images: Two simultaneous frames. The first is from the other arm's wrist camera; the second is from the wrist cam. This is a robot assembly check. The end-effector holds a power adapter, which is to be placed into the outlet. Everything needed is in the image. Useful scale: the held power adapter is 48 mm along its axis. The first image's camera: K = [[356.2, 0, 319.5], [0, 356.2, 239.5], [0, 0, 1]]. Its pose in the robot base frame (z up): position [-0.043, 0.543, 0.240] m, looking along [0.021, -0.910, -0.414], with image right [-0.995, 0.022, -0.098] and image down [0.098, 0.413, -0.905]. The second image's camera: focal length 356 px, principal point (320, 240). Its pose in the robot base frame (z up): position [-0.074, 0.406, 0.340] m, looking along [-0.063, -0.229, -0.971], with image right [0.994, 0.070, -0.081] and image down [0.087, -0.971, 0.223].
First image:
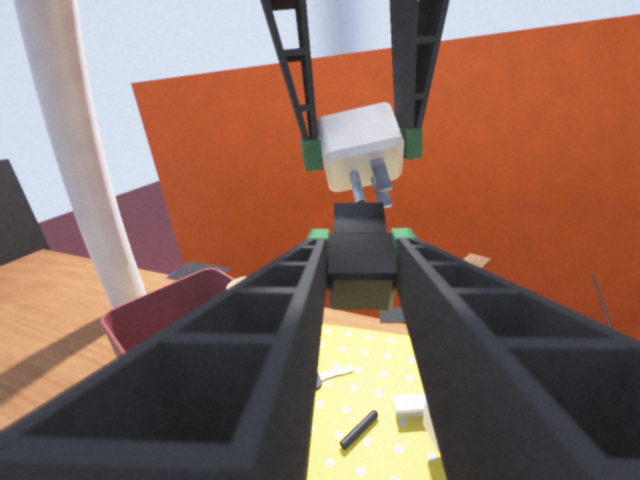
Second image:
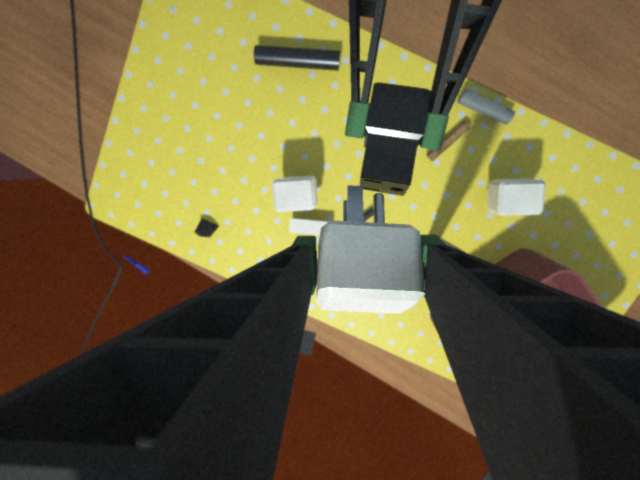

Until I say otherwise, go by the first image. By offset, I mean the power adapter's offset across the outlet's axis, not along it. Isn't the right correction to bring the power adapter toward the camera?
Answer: No
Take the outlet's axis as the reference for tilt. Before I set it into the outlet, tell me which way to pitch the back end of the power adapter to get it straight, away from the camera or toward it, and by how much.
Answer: Away from the camera by 15°
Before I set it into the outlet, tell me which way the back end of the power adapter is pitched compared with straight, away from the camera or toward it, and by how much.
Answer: Toward the camera by 15°
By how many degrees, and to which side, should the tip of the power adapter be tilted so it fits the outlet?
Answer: 9° to the left
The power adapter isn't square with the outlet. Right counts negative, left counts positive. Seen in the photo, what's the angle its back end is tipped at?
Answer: 9°
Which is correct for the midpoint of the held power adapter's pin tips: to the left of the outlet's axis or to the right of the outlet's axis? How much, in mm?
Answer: 8 mm right
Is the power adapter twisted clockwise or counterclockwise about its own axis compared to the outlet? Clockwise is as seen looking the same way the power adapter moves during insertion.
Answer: Clockwise
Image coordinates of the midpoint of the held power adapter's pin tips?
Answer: (374, 201)
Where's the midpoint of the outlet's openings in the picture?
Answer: (358, 218)
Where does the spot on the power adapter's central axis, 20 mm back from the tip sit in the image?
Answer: (364, 168)
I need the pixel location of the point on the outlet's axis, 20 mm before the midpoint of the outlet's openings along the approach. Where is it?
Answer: (356, 191)
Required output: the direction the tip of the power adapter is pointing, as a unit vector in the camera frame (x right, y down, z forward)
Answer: [0.15, 0.85, -0.51]
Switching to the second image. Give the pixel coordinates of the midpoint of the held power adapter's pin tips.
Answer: (364, 194)
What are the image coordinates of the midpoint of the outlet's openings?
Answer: (383, 187)
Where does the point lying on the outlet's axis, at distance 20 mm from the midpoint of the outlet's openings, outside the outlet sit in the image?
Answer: (375, 231)
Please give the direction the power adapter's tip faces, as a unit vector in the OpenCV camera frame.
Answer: [0.03, -0.93, 0.37]
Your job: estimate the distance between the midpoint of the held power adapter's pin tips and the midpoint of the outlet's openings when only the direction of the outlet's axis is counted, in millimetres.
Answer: 6
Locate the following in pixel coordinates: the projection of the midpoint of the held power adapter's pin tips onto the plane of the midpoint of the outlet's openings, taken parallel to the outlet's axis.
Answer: (367, 181)
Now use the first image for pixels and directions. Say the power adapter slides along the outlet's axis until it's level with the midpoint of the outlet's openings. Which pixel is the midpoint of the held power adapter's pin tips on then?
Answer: (375, 209)
